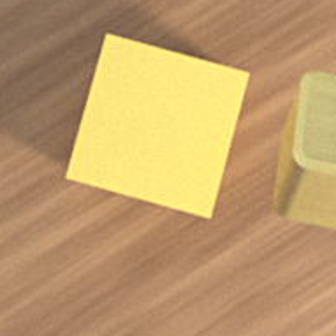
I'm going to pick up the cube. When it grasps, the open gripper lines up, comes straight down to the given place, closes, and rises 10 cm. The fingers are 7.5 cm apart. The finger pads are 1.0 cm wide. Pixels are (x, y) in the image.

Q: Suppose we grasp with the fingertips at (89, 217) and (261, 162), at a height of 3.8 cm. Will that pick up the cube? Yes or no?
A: No
